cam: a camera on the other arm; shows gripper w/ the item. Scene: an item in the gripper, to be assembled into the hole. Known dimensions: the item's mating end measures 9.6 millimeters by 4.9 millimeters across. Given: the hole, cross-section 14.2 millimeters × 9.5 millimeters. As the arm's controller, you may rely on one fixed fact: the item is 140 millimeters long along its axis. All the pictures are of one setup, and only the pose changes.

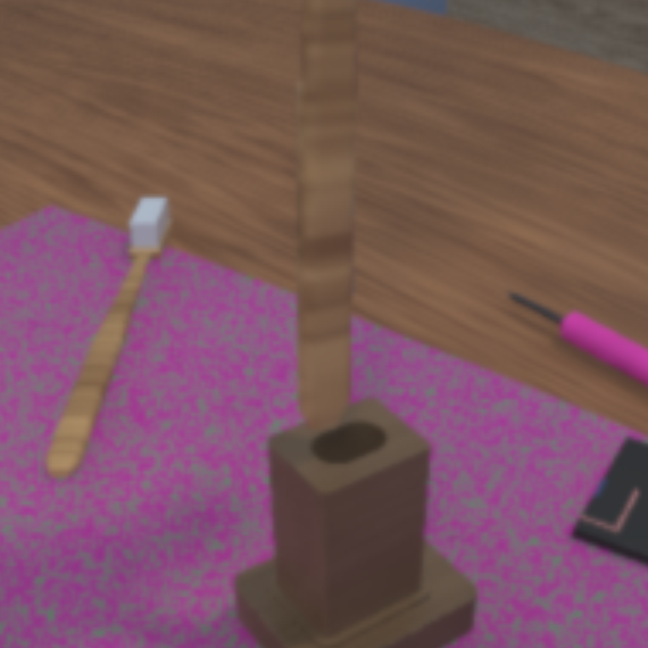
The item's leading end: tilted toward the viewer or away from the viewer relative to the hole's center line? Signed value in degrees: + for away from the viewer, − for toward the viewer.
-9.4

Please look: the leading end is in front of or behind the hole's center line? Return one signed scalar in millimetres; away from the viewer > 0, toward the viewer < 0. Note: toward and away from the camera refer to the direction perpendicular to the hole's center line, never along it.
-2.7

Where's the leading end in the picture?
(324, 424)

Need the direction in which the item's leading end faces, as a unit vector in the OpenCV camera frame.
[-0.05, 0.84, 0.55]

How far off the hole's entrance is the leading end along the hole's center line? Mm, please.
6.0 mm

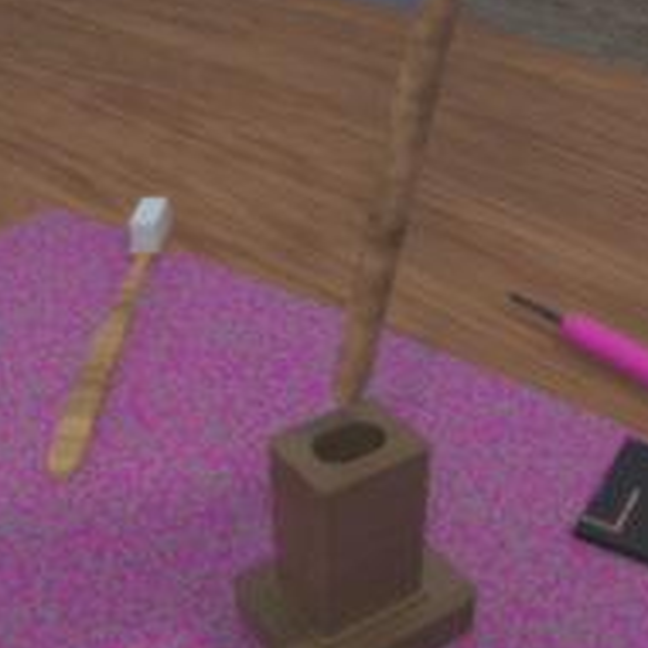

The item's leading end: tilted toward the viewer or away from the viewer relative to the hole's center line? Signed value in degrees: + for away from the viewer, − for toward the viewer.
-6.7

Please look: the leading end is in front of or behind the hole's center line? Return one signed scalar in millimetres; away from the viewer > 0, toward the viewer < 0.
5.2

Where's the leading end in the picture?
(347, 400)

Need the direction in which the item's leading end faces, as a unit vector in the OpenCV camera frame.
[-0.23, 0.80, 0.56]

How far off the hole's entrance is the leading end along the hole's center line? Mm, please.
5.3 mm

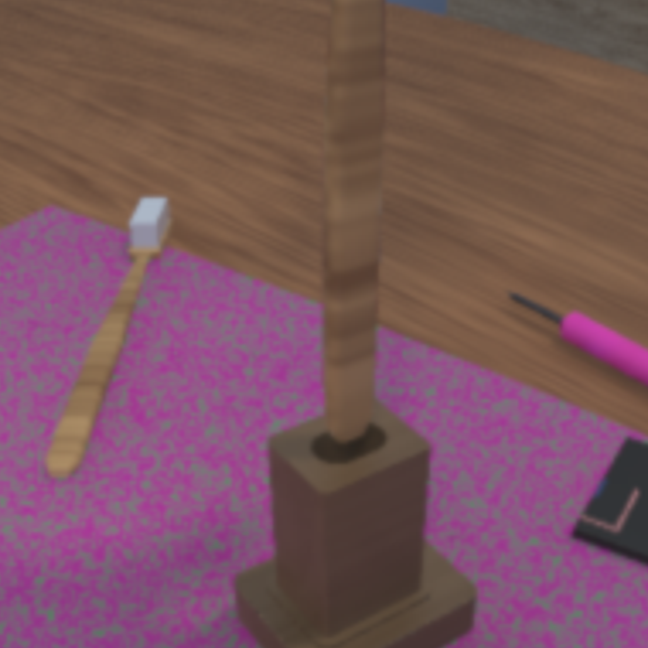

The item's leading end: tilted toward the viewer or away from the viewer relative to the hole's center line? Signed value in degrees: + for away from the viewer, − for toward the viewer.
0.0

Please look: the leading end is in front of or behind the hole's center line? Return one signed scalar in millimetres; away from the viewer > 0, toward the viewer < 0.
0.0

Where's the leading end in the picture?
(349, 434)

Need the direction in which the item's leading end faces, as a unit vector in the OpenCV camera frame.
[-0.06, 0.74, 0.67]

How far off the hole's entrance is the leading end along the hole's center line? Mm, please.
1.7 mm

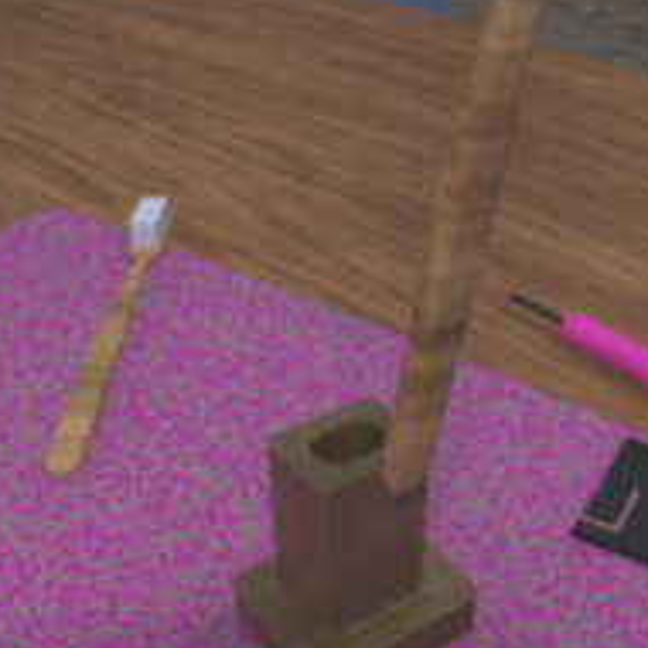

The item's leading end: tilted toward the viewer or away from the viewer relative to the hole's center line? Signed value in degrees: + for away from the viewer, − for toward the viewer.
3.3

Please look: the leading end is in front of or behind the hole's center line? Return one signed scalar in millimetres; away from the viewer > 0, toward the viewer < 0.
-11.7

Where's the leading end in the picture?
(403, 483)

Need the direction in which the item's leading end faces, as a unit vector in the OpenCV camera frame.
[-0.19, 0.69, 0.70]

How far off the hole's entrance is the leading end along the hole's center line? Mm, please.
0.6 mm

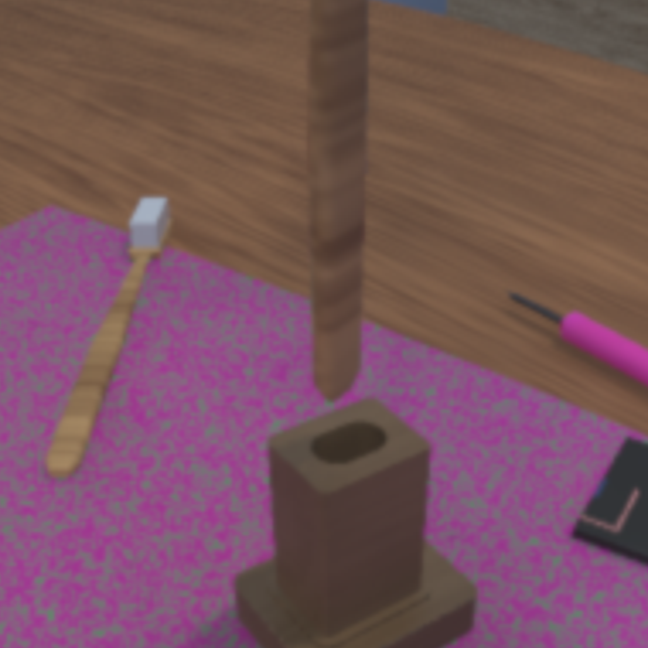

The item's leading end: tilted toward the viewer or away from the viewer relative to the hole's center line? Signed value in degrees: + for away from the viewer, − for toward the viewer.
8.9

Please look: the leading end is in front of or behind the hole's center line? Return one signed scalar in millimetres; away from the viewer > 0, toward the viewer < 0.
-0.4

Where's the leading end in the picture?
(337, 391)

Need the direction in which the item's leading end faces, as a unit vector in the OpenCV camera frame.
[-0.07, 0.62, 0.78]

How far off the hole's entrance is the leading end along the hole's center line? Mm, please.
11.1 mm

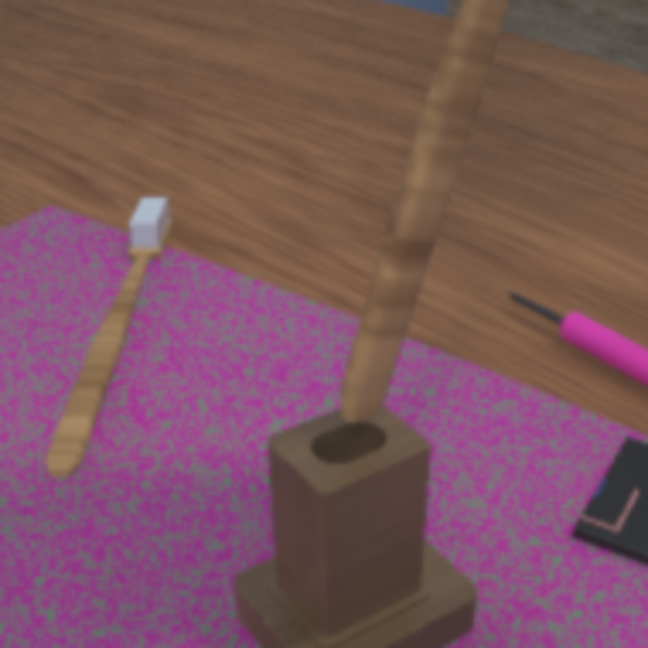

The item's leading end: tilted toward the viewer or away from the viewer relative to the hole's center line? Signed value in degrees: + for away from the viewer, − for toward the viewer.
-10.3

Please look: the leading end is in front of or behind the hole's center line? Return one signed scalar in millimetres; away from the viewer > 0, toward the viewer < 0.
1.1

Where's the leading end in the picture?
(355, 417)

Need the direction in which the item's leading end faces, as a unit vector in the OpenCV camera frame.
[-0.29, 0.82, 0.50]

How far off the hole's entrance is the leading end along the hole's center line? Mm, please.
4.6 mm

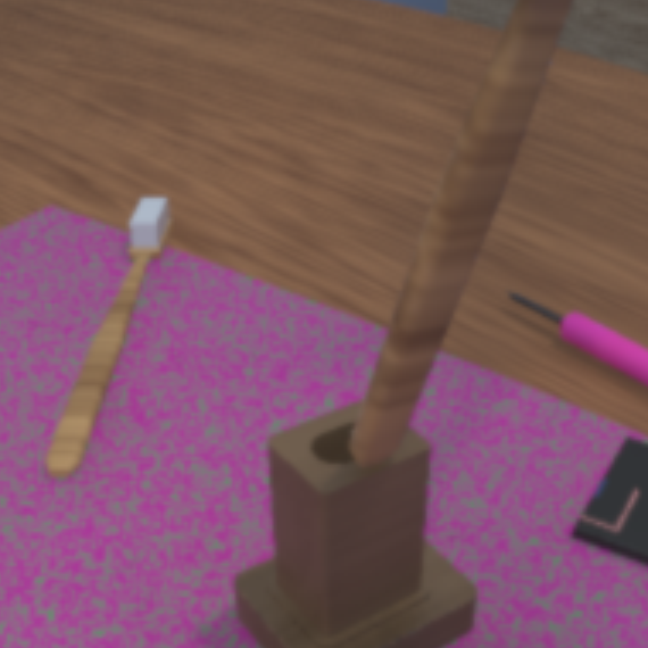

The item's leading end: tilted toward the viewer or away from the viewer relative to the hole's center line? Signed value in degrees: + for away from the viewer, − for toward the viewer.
12.7

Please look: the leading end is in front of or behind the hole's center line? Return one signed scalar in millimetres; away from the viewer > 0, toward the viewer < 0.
-5.2

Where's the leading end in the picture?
(370, 457)

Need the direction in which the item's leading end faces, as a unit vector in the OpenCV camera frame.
[-0.28, 0.55, 0.79]

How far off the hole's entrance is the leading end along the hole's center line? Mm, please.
0.7 mm

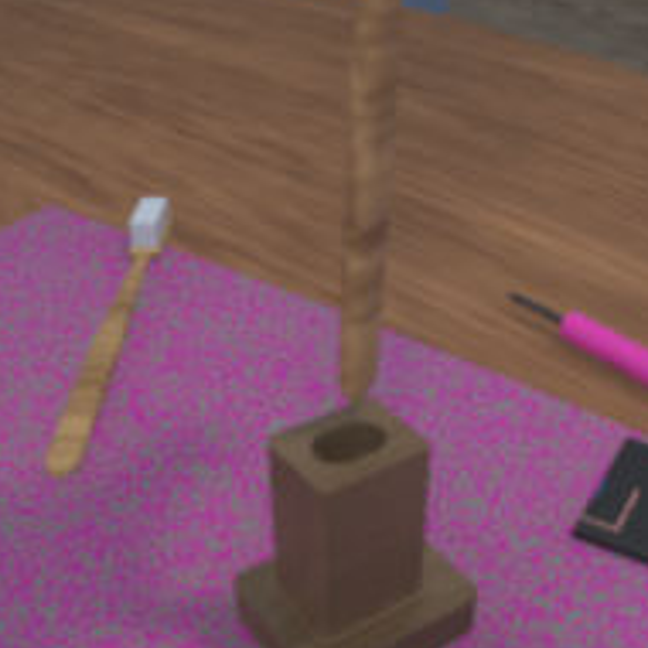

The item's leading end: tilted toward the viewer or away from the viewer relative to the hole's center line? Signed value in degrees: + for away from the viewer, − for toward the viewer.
-1.9

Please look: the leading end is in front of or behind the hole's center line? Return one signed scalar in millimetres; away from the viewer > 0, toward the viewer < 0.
7.2

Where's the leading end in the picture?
(357, 394)

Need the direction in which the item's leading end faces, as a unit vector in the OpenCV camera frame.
[-0.09, 0.76, 0.65]

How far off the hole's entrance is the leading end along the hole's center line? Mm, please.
5.1 mm
